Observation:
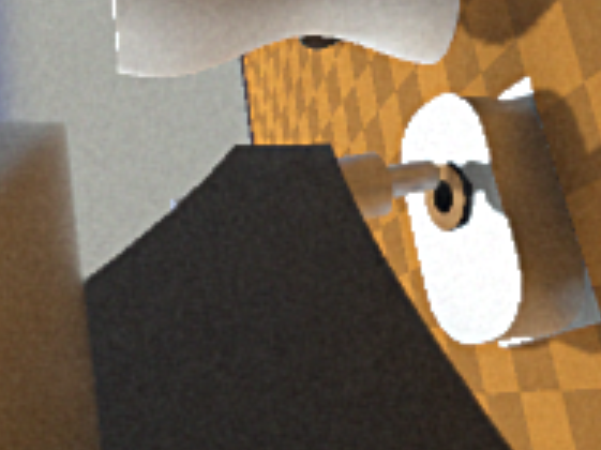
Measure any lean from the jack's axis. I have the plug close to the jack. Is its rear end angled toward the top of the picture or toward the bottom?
Bottom
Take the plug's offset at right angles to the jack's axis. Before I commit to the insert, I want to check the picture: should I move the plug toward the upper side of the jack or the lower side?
Move it toward the lower side in the picture.
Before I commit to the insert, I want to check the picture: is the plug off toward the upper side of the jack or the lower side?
It's off toward the upper side in the picture.
